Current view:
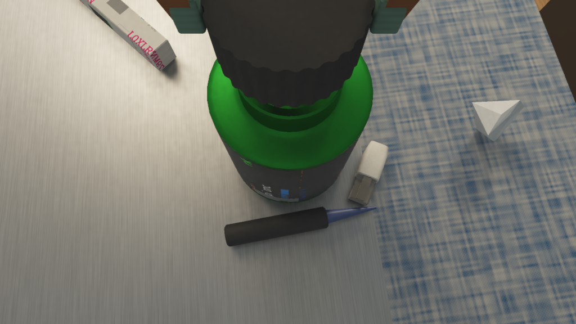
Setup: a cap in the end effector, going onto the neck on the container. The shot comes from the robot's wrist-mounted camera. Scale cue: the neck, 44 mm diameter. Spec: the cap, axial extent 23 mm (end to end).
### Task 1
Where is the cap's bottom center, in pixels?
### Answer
(288, 41)
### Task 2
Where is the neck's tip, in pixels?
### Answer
(290, 66)
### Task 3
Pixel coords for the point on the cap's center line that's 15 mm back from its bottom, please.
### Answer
(288, 12)
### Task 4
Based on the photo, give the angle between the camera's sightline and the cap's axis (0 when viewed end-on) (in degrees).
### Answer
35 degrees
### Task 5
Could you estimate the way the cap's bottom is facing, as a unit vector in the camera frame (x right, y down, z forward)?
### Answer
[0.00, 0.29, 0.96]
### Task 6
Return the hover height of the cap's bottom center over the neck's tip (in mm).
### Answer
16.2 mm
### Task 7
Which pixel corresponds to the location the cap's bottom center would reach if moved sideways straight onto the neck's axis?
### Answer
(290, 41)
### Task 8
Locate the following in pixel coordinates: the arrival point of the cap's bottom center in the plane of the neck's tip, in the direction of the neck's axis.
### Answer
(288, 66)
